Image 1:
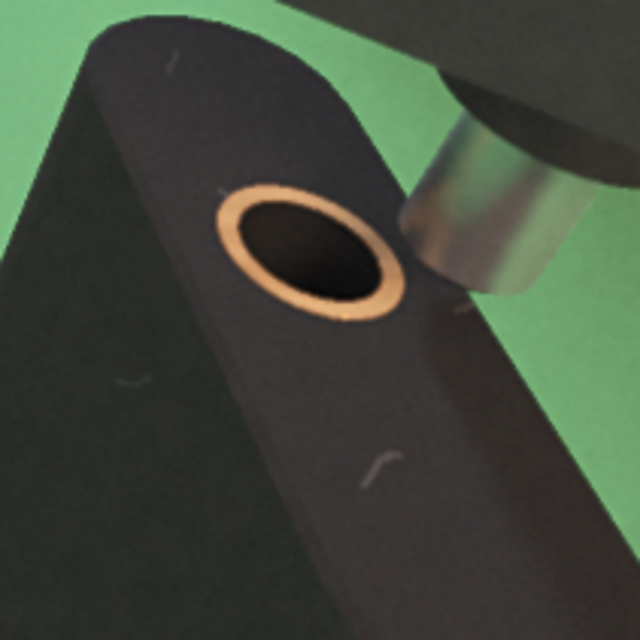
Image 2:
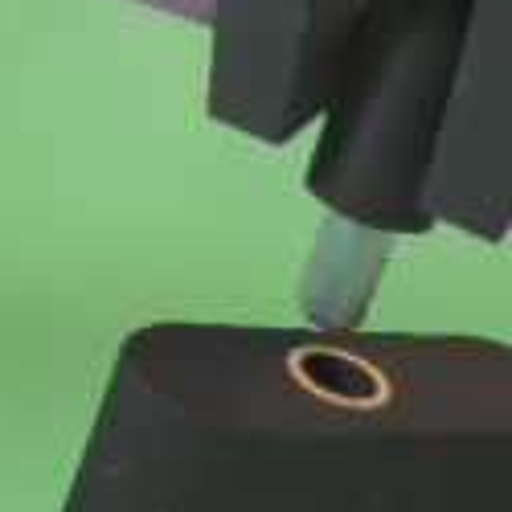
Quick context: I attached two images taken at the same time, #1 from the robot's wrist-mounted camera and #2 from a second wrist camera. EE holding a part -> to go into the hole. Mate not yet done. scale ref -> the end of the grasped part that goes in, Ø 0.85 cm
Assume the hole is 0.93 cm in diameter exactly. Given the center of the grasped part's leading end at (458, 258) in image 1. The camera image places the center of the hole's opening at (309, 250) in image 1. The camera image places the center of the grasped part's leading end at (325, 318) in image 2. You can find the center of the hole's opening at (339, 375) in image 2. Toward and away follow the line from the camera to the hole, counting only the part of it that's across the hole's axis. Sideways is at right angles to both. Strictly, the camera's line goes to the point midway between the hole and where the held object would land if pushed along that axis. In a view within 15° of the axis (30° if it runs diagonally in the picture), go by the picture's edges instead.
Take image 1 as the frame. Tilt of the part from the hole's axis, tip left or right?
Left
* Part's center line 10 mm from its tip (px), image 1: (532, 145)
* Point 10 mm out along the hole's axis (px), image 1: (370, 136)
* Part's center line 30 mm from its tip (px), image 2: (416, 59)
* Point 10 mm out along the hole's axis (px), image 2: (373, 292)
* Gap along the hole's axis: 2.1 mm
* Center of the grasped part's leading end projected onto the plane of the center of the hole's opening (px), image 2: (318, 334)
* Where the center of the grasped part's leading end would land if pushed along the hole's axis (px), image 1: (445, 280)
